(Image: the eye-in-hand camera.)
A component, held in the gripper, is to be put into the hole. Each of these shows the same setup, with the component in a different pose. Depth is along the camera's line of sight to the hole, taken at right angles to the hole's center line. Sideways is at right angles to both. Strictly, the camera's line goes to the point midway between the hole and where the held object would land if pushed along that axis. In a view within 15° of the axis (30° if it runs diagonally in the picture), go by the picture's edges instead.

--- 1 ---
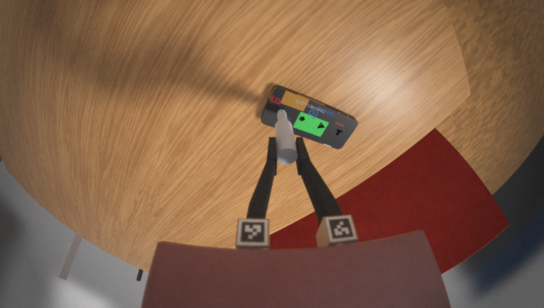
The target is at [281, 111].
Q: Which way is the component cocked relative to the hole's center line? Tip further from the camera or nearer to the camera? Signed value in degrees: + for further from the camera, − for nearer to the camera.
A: 0
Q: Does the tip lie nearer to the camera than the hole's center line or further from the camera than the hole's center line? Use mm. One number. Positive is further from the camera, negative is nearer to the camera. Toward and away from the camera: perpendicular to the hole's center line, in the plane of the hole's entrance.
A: 0.0
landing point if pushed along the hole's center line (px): [281, 111]

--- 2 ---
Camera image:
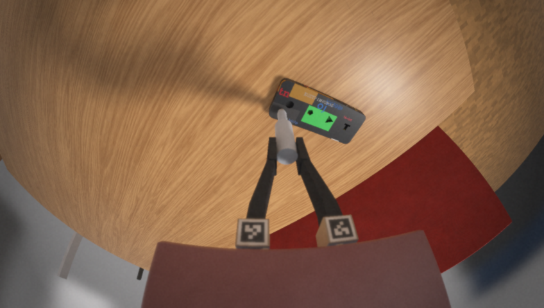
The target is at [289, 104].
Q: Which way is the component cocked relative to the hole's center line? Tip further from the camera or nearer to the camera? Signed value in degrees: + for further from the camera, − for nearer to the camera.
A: 0
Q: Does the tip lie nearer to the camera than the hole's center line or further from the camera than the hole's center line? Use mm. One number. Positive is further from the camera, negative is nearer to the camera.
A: +6.1
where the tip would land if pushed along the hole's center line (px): [281, 110]

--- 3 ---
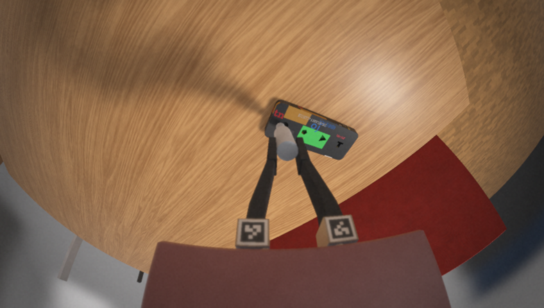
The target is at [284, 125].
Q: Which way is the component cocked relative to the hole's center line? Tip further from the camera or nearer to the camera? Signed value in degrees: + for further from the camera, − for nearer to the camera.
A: +15
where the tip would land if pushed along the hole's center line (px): [280, 125]

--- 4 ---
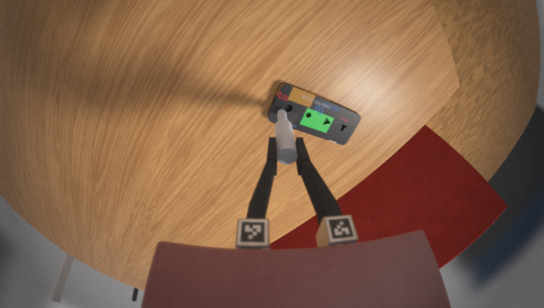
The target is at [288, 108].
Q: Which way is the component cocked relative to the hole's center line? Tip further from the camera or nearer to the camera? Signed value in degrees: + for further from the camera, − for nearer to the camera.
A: -1
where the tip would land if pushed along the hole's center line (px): [281, 111]

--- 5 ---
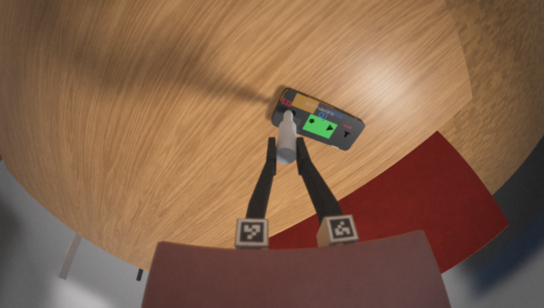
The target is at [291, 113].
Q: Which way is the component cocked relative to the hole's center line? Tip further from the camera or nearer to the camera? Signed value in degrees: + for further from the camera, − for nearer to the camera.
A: +2
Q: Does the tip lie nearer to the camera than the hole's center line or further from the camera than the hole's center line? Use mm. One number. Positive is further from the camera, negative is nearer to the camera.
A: -3.3
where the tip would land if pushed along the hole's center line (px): [288, 111]
